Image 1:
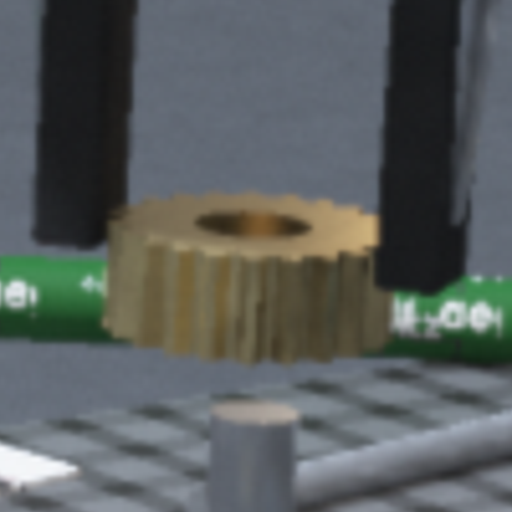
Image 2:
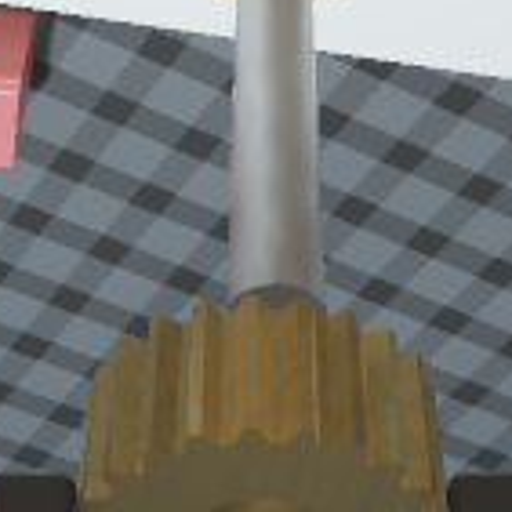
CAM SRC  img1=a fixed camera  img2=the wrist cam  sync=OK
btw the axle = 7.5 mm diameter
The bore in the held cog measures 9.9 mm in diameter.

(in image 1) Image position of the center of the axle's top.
(254, 412)

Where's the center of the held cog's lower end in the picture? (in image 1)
(247, 329)

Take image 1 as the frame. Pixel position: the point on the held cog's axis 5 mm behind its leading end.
(250, 271)

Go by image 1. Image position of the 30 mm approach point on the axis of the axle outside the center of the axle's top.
(274, 62)

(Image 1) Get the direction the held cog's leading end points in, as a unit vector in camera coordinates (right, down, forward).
[-0.04, 0.95, 0.31]

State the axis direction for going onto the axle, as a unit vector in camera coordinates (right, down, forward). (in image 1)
[-0.04, 0.95, 0.31]

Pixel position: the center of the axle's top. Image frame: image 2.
(276, 316)

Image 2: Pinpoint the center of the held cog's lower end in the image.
(261, 407)

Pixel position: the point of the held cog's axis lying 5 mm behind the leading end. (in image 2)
(261, 479)

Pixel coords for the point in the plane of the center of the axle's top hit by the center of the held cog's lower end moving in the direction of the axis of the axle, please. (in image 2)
(262, 316)

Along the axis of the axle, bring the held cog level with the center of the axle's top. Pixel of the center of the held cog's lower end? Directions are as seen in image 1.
(242, 410)

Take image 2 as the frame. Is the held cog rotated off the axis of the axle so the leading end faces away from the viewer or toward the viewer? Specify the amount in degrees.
0 deg
